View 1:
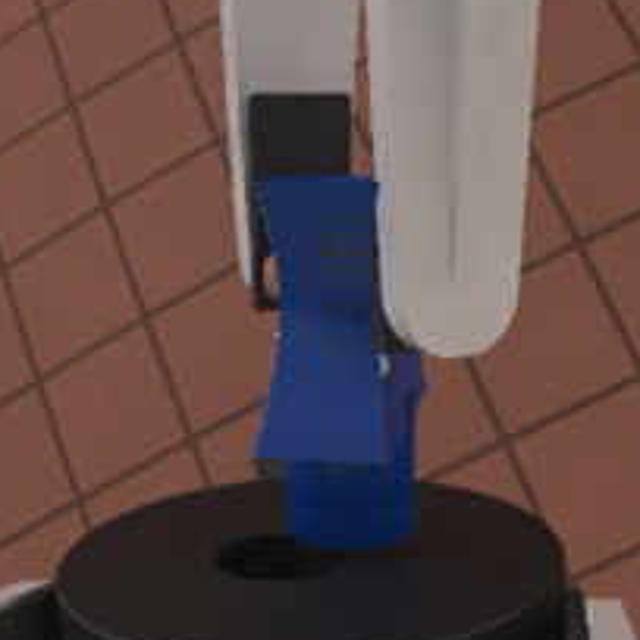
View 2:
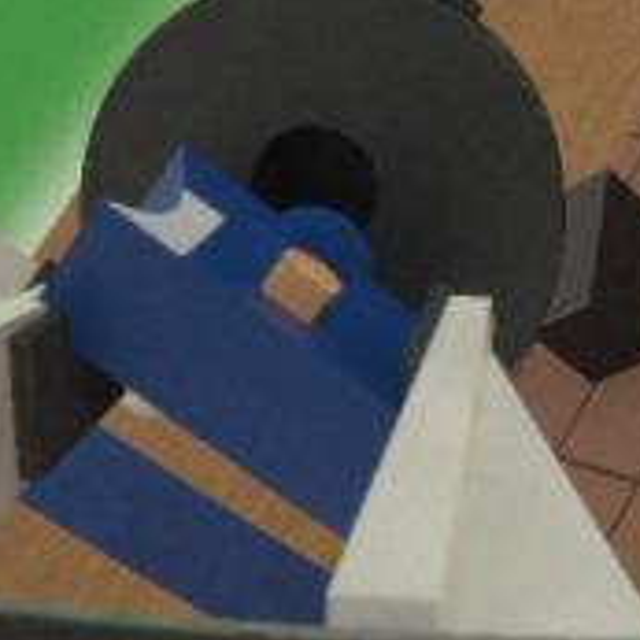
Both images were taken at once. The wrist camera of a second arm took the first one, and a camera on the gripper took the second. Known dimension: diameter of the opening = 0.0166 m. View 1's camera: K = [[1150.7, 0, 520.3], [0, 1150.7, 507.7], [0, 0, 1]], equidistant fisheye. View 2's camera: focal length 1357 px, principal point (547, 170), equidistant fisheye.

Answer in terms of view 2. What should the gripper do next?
Tilt the held component's back end 3 degrees up in the image, pivoting on its leading end. Shift the held component 9.5 mm up in the image. Then guide it straight in.
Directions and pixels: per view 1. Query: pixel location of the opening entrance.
(282, 554)
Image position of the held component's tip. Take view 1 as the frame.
(350, 529)
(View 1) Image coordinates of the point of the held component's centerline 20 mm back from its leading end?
(352, 374)
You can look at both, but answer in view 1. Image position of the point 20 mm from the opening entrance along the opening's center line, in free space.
(274, 396)
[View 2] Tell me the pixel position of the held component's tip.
(312, 266)
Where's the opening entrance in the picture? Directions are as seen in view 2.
(313, 191)
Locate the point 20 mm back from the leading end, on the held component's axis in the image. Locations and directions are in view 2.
(282, 312)
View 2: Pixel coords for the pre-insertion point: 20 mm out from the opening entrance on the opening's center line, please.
(283, 219)
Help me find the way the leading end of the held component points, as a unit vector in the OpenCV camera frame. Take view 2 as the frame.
[0.01, -0.19, 0.98]
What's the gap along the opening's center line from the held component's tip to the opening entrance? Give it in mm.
1.5 mm
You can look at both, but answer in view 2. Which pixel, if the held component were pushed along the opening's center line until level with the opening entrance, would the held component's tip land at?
(315, 264)
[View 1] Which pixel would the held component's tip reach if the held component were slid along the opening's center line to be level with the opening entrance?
(350, 540)
